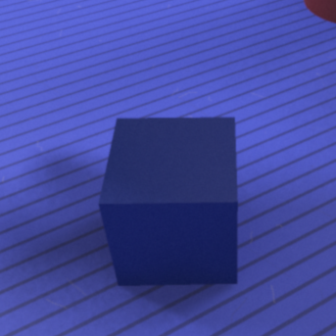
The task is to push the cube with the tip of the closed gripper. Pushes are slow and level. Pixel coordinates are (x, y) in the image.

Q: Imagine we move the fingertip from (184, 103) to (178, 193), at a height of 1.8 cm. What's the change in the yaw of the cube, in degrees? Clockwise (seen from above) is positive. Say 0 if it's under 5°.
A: 0
